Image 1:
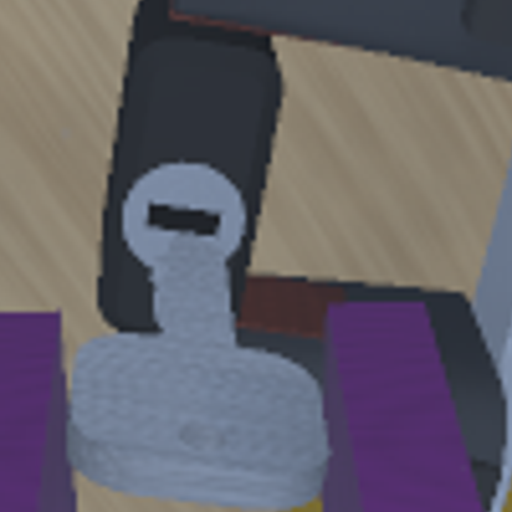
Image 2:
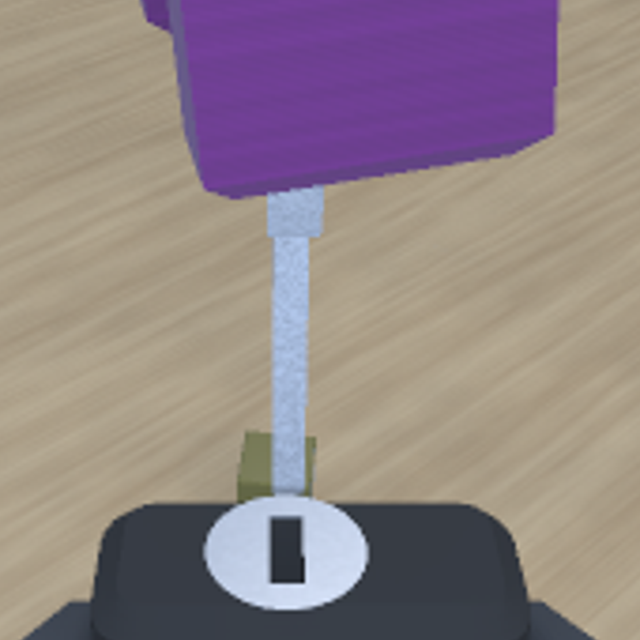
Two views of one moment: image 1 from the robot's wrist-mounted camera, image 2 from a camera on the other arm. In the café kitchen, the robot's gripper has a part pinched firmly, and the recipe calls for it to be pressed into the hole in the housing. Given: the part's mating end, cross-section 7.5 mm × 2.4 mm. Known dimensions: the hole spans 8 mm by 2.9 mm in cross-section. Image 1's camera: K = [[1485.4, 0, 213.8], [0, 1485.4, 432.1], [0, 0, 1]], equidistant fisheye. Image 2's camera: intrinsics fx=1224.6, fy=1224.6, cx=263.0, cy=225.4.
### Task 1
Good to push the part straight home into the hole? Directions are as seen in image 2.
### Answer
Yes. It's lined up and straight, so push it straight in.

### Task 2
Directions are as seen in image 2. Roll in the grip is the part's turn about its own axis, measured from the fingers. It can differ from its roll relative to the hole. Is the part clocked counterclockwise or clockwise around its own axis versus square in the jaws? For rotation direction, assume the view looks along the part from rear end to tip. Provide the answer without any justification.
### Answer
Clockwise
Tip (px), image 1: (186,244)
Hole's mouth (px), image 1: (183,220)
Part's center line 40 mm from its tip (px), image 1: (197,435)
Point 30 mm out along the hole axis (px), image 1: (190,343)
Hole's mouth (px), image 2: (286,549)
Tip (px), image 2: (287,486)
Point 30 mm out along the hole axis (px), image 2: (289,233)
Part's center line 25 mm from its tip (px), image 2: (290,211)
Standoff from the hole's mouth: 7 mm
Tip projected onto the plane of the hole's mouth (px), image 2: (286,550)
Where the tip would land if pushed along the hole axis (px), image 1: (184,220)
